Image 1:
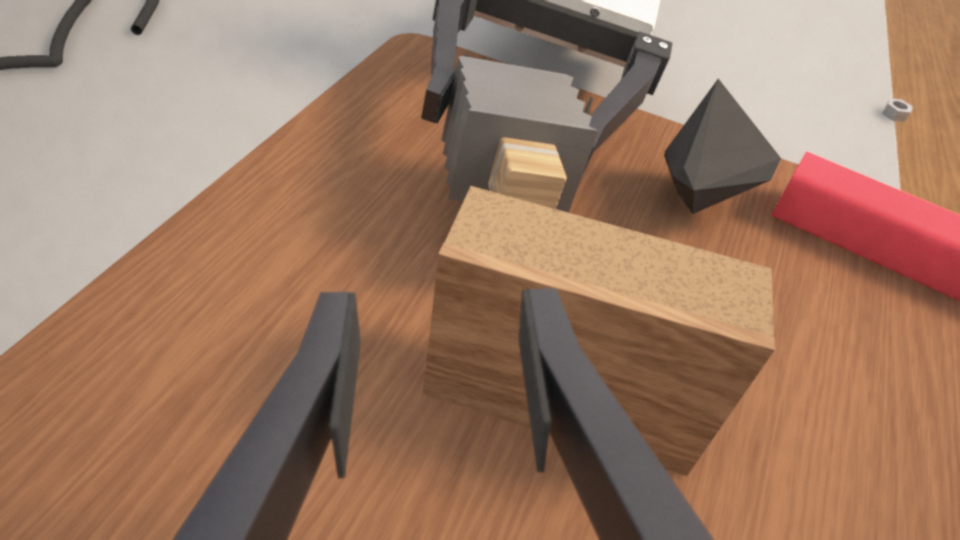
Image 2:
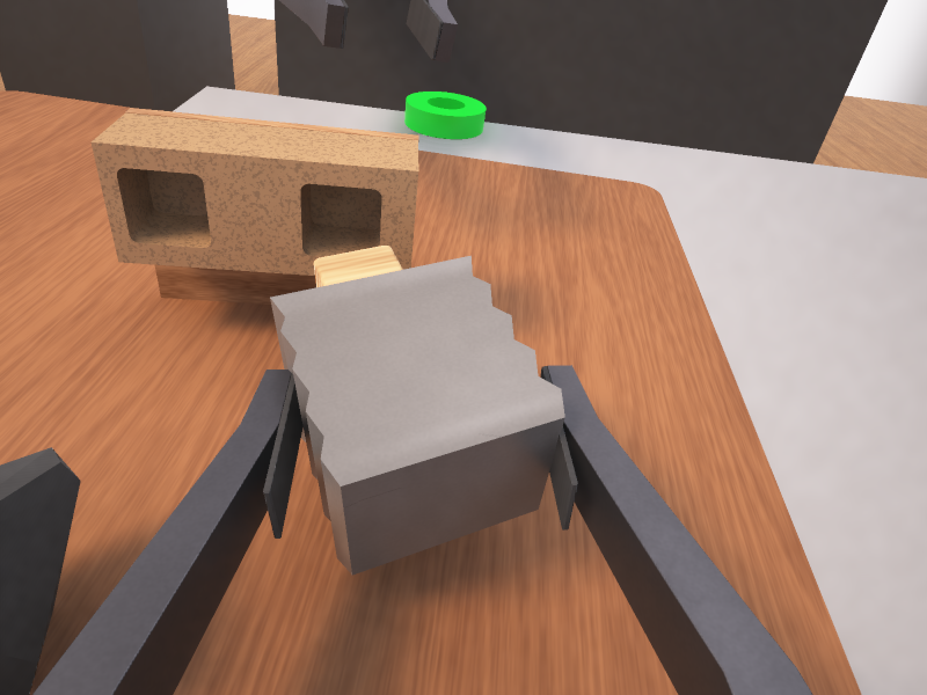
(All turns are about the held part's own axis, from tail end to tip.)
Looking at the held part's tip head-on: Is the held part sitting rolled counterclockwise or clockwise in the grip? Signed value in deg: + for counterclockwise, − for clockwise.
2
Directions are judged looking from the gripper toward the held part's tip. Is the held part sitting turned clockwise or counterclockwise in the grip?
clockwise
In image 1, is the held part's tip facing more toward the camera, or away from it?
toward
